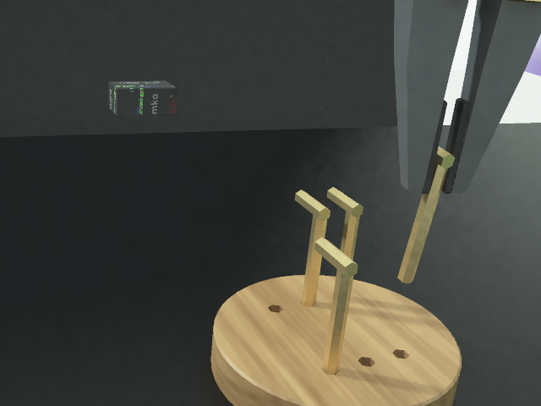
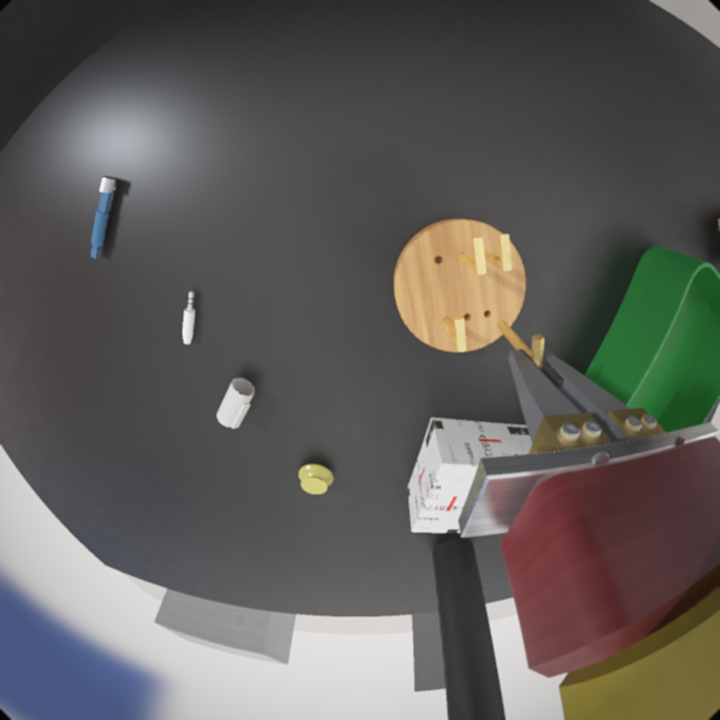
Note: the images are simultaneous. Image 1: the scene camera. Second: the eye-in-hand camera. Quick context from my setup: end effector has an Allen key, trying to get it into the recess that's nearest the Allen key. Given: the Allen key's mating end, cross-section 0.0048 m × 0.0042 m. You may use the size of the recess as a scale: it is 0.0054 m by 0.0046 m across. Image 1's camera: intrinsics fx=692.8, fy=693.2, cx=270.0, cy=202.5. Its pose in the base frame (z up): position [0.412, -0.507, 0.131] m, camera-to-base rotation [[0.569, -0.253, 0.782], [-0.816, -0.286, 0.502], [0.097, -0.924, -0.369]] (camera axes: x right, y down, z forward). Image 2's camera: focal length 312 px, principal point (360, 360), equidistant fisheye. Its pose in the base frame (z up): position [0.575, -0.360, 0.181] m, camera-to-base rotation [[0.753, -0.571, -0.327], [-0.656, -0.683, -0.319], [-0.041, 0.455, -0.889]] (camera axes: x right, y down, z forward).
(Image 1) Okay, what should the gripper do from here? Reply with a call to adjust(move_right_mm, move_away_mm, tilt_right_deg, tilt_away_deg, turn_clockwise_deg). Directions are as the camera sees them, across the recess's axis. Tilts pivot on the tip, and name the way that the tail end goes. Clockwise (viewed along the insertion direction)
adjust(3.0, -1.8, -5, 3, 2)
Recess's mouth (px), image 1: (400, 354)
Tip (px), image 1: (405, 279)
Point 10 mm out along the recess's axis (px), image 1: (406, 326)
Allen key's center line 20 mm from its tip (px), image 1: (422, 221)
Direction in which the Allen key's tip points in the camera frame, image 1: [-0.17, 0.89, 0.43]
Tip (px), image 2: (500, 323)
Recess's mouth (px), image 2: (487, 313)
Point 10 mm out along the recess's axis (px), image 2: (493, 319)
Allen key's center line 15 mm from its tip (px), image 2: (512, 337)
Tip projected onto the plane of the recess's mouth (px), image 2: (485, 308)
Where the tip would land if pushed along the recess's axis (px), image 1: (391, 348)
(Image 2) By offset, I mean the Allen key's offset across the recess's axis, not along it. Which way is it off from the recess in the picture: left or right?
Left
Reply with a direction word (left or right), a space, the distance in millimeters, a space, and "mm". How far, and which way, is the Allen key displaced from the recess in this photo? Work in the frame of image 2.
left 1.7 mm
